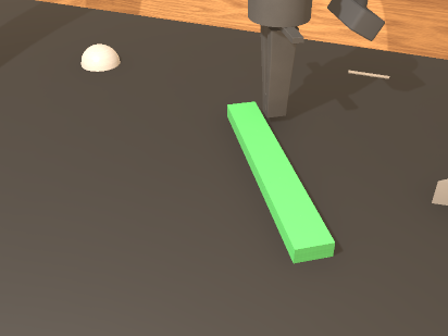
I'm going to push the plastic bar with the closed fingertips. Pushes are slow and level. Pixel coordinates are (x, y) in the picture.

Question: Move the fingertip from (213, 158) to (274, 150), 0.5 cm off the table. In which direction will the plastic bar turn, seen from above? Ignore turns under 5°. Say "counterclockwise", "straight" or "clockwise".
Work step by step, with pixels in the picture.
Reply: In the picture, it goes mostly right.
The center of mass is at (270, 166).
The push's line passes above the center of mass.
Pushing right, above the center of mass, turns it clockwise.
Answer: clockwise
